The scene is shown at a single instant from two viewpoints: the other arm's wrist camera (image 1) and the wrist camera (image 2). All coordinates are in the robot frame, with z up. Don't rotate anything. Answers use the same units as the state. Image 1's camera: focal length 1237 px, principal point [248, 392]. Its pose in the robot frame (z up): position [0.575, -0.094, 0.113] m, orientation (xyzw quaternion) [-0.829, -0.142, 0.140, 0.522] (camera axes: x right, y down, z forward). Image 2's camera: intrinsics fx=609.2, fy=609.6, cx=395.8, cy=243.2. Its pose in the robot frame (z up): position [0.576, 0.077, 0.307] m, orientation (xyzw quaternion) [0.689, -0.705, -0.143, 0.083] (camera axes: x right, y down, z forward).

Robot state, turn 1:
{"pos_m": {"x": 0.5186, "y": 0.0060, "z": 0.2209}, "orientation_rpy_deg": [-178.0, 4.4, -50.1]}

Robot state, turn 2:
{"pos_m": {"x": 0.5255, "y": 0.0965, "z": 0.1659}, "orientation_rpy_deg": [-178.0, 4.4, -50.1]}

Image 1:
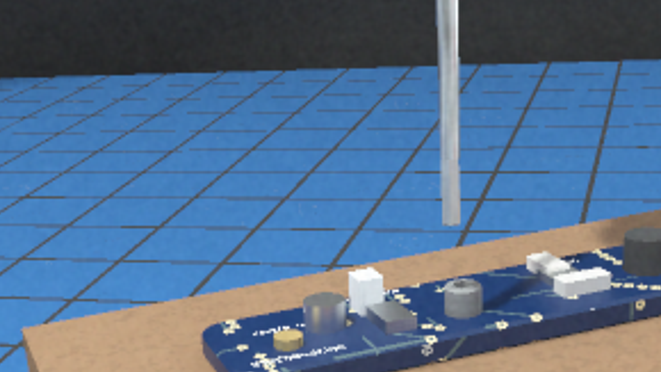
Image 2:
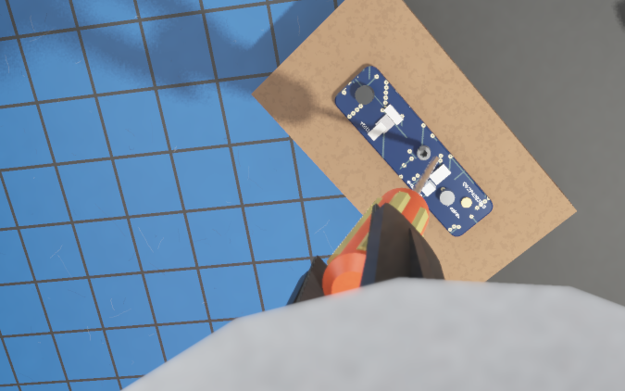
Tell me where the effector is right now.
{"x": 0.5255, "y": 0.0965, "z": 0.1659}

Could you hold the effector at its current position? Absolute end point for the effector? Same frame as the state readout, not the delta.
{"x": 0.5255, "y": 0.0965, "z": 0.1659}

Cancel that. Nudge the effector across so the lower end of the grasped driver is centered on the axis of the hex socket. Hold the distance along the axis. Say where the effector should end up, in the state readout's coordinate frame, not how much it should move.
{"x": 0.5258, "y": 0.1019, "z": 0.1659}

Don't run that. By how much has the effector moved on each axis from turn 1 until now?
{"x": 0.0069, "y": 0.0905, "z": -0.0550}
